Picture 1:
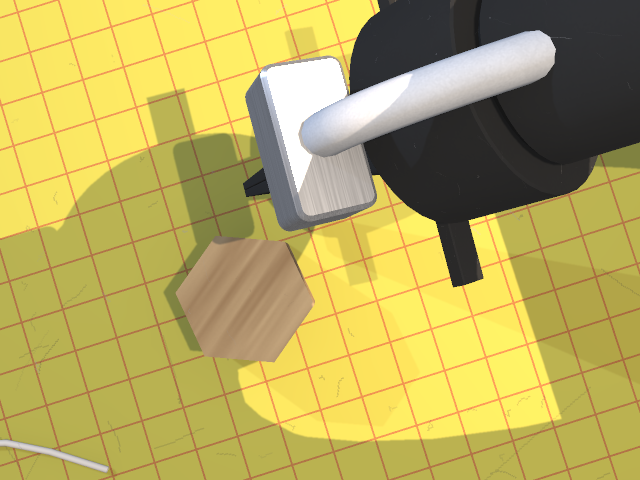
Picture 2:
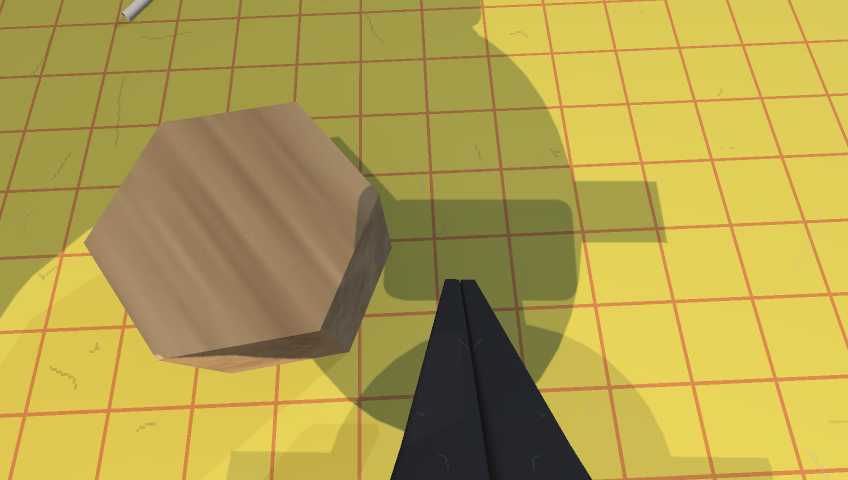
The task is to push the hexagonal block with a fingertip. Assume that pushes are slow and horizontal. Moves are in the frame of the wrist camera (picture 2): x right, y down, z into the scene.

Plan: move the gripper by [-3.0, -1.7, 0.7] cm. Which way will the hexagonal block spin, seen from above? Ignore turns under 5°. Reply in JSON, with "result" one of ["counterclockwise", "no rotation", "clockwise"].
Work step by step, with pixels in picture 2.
The push goes from [458, 308] to [336, 234].
In picture 2, it goes mostly left.
The center of mass is at [261, 245]. Projected to the push's height, it's at [255, 239].
The push's line passes above the center of mass.
Pushing left, above the center of mass, turns it counterclockwise.
Answer: {"result": "counterclockwise"}
